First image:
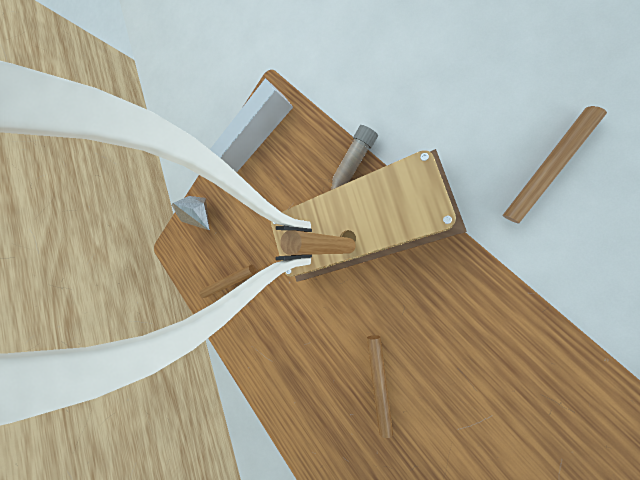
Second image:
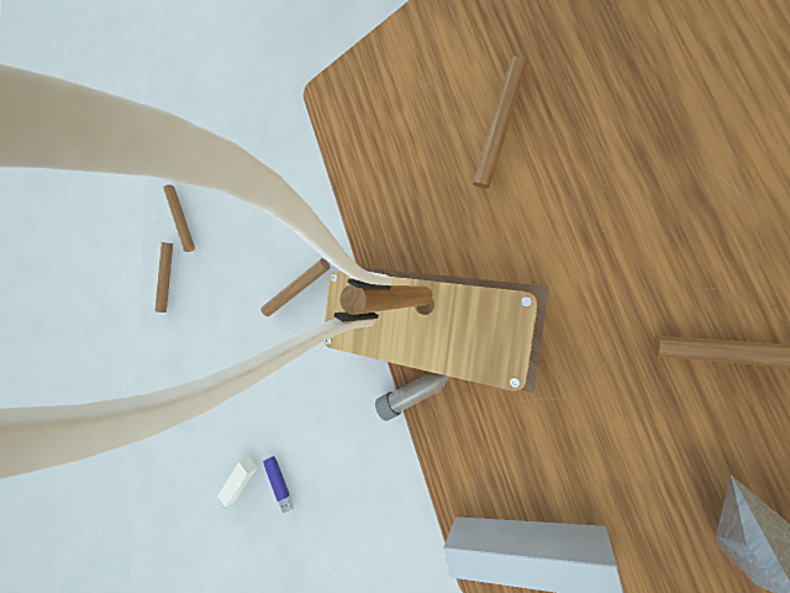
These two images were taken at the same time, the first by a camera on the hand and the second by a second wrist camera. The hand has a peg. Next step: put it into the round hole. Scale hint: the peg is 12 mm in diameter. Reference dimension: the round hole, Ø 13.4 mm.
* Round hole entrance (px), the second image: (424, 304)
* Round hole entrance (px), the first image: (347, 238)
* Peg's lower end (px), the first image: (348, 245)
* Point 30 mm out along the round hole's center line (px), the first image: (333, 237)
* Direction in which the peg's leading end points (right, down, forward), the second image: [0.43, -0.03, 0.90]
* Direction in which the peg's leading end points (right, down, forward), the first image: [0.45, 0.03, 0.89]
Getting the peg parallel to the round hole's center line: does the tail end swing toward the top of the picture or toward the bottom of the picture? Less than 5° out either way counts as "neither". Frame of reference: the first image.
neither
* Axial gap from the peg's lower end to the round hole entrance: 4.3 mm
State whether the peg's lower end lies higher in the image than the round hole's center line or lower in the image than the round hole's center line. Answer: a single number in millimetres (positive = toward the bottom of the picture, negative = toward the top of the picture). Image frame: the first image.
5.3
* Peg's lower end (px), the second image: (423, 295)
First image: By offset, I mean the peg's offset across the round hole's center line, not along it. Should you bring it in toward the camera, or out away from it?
Out away from it
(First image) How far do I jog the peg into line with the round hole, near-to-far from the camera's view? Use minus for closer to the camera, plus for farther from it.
+1.8 mm
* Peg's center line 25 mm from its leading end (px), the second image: (408, 296)
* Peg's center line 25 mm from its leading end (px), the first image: (335, 245)
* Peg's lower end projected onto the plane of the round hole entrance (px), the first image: (349, 245)
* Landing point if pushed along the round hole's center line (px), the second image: (425, 295)
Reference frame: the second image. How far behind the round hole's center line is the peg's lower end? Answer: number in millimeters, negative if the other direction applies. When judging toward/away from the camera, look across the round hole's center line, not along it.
-0.9
